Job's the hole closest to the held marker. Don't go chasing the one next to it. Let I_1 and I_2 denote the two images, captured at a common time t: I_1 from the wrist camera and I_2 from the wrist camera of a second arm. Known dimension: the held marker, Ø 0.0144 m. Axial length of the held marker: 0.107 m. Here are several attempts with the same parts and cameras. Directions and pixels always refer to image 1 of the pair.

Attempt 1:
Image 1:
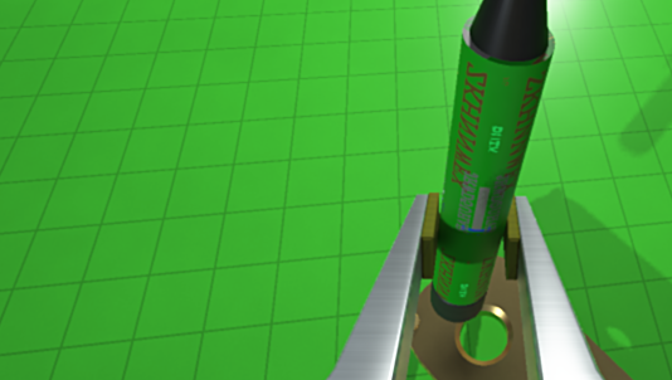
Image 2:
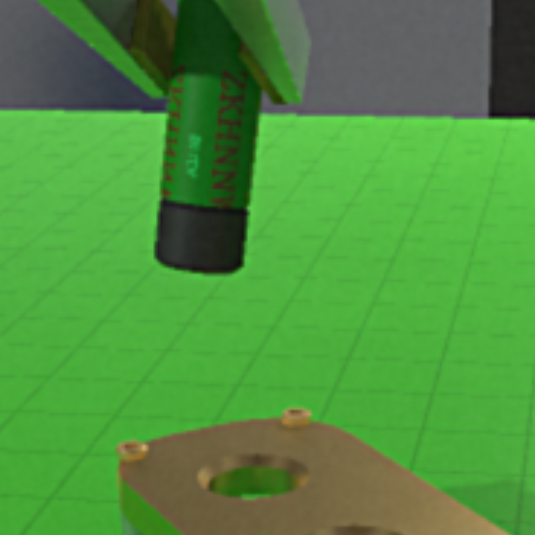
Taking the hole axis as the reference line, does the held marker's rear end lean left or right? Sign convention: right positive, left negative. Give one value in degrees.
+6
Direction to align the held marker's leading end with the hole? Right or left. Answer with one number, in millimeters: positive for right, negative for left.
+8.2
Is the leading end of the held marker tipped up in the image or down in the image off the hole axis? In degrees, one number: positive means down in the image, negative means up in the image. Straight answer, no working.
+9
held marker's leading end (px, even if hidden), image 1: (457, 298)

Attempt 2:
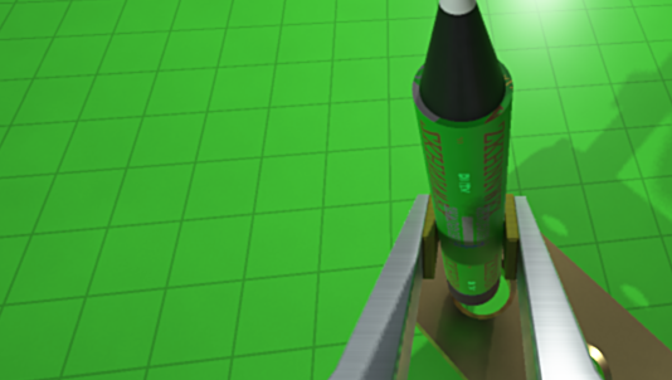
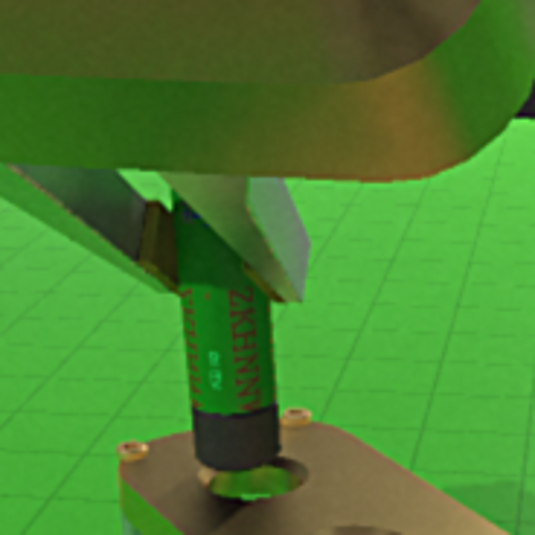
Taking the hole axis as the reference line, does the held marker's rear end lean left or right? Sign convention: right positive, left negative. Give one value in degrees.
-2
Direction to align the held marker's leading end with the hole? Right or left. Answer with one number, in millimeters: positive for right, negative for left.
+2.6
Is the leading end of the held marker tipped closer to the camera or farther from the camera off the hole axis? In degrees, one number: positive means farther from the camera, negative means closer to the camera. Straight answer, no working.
+2
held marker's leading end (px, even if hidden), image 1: (473, 280)

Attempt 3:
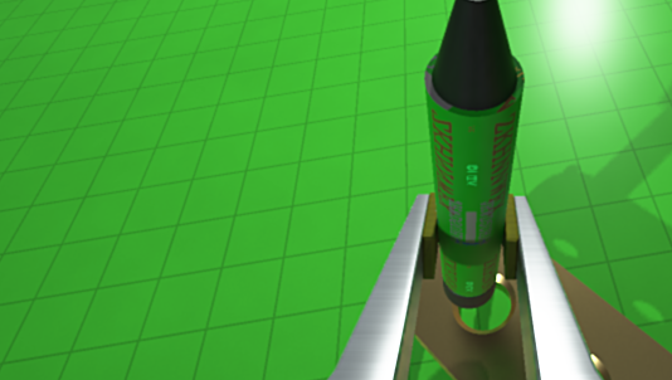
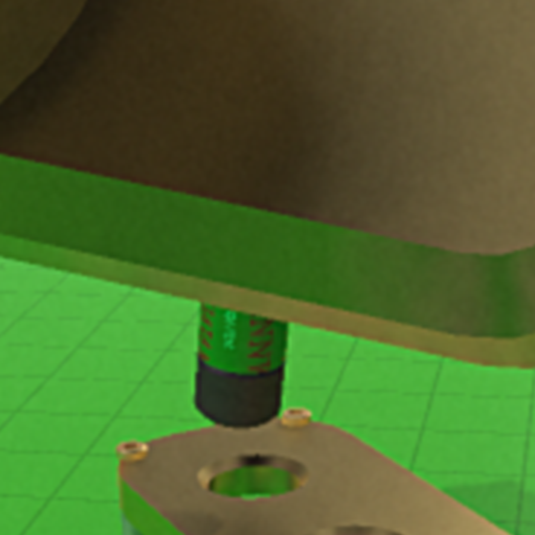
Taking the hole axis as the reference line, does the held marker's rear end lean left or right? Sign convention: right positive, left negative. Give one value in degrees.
+6
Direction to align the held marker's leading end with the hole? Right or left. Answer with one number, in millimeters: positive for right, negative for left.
+2.4
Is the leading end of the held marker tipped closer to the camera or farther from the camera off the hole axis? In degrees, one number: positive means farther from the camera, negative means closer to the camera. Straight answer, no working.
+9
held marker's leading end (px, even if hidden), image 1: (469, 283)

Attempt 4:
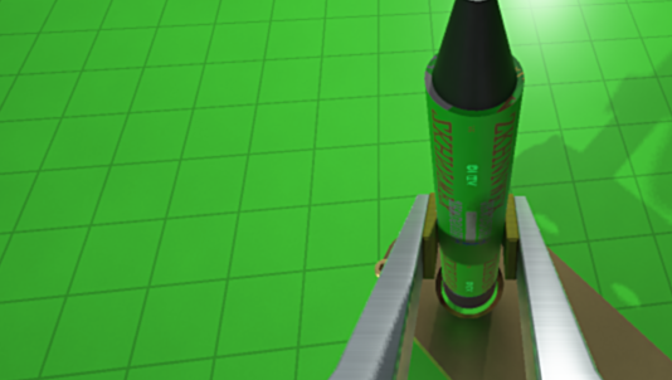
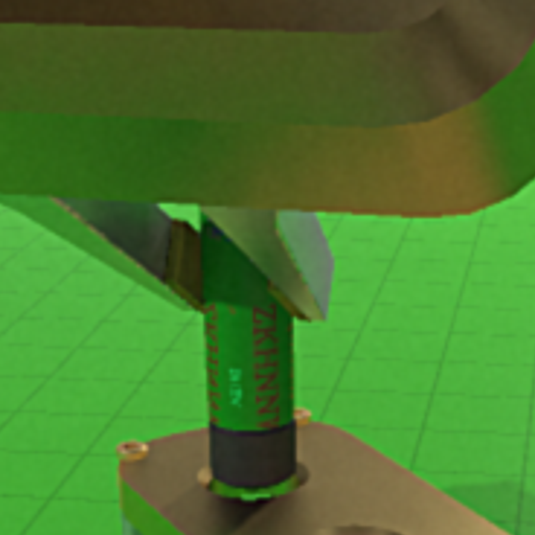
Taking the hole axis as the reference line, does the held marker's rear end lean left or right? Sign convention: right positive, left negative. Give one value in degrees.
0
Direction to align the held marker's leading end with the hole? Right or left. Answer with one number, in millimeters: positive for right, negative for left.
0.0
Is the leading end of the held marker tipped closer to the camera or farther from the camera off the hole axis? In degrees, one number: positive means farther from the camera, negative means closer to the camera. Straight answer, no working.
0
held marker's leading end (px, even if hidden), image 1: (469, 283)

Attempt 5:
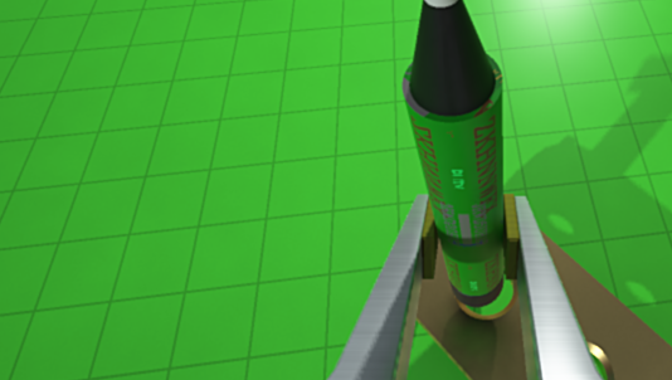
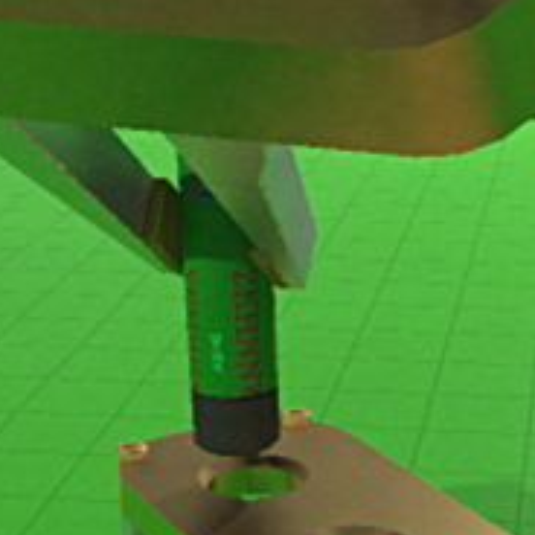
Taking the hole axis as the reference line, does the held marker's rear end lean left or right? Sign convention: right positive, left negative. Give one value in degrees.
-1
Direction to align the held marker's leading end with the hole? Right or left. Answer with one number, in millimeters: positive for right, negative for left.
+2.4
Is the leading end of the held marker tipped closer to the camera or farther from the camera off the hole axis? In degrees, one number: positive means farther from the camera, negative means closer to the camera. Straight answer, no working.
0
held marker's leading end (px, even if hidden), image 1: (477, 281)

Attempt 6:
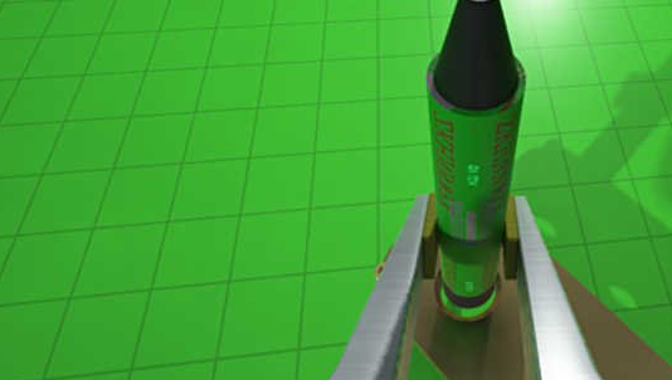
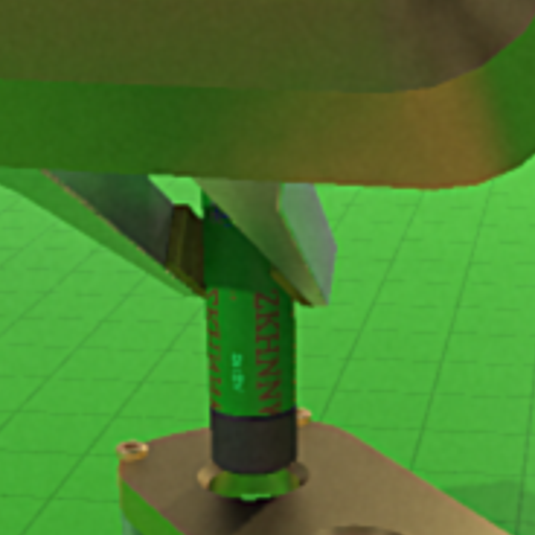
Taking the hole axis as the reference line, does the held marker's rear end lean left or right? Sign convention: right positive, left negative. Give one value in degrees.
0
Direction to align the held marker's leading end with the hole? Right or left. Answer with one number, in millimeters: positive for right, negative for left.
-0.3
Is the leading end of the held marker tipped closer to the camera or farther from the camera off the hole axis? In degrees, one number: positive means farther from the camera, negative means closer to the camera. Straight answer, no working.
0
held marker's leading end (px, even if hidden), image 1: (469, 283)
